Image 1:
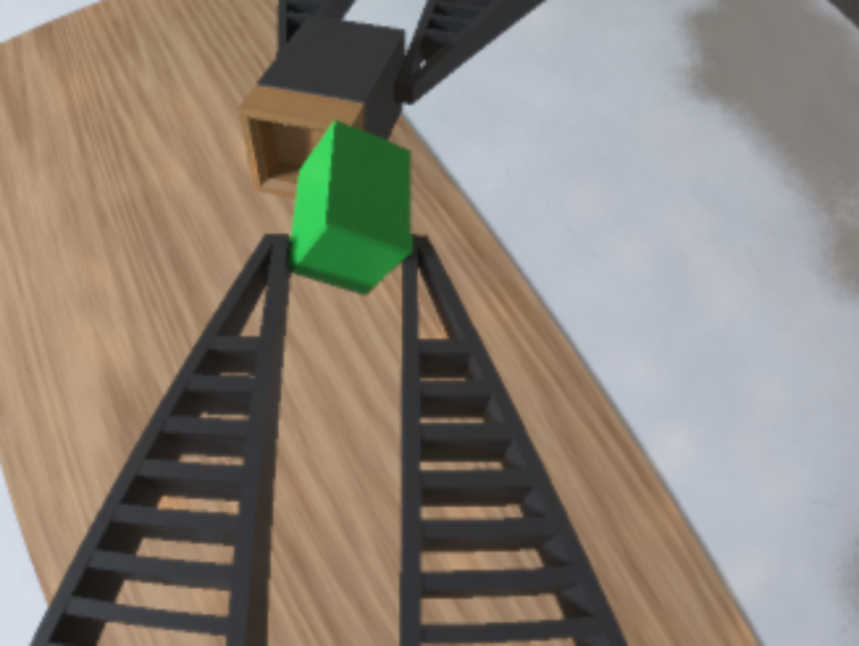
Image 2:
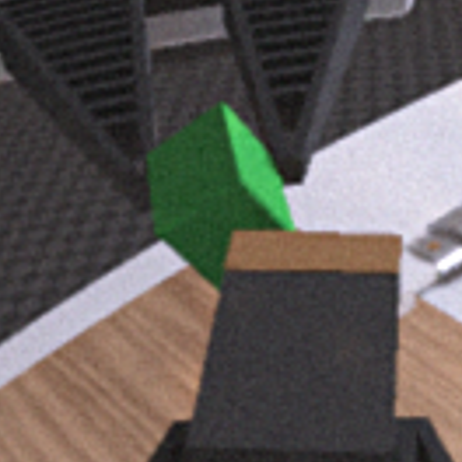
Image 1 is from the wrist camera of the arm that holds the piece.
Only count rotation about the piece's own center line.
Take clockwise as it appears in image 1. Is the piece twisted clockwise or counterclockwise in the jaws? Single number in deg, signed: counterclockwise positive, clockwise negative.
-30

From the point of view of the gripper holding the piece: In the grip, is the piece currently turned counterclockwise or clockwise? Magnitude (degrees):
Clockwise, 30°

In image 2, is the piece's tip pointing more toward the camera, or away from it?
Toward

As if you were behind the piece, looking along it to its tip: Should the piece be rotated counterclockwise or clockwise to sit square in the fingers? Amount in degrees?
Counterclockwise, 30°
